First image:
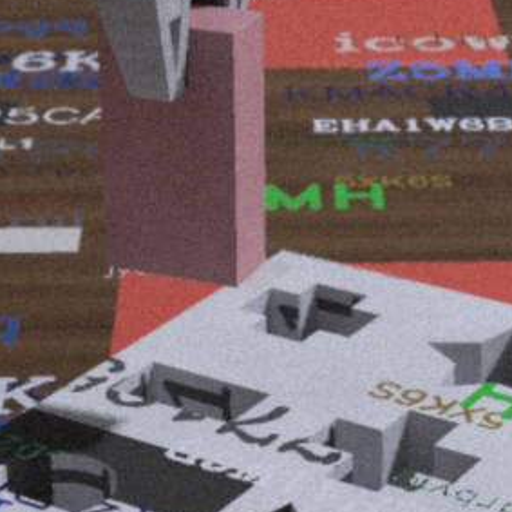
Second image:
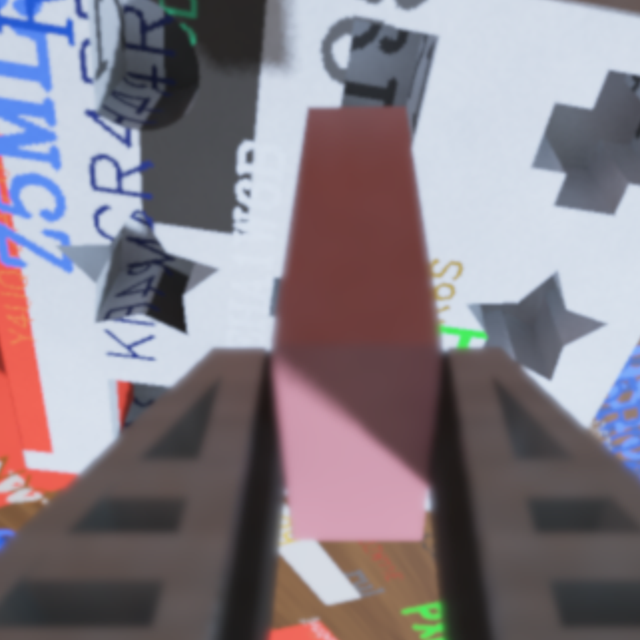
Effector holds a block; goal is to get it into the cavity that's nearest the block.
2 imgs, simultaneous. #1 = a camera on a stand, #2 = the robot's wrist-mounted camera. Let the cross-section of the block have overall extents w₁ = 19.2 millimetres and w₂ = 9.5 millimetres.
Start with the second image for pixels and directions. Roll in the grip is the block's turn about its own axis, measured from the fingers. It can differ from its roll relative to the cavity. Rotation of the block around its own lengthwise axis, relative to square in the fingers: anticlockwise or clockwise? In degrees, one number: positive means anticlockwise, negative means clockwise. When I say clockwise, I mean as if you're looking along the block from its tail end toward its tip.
0
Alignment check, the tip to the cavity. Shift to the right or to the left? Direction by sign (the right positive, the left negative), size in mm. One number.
3.2
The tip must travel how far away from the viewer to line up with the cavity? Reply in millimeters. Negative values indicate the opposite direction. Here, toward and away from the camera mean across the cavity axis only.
-1.2
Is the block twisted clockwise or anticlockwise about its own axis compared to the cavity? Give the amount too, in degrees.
10° anticlockwise
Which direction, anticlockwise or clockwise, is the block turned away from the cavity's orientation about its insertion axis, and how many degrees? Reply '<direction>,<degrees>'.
anticlockwise,10
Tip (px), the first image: (186, 264)
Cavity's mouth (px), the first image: (190, 391)
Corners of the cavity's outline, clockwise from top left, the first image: (110, 389), (153, 361), (271, 394), (229, 423)
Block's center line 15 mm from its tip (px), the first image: (183, 159)
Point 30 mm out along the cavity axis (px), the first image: (185, 191)
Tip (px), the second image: (356, 195)
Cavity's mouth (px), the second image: (381, 108)
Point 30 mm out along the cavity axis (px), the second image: (390, 230)
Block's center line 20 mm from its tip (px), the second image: (356, 313)
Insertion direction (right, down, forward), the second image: [0.00, -0.63, 0.78]
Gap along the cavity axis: 20.8 mm
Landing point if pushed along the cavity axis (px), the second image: (356, 118)
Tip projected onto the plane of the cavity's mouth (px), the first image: (190, 402)
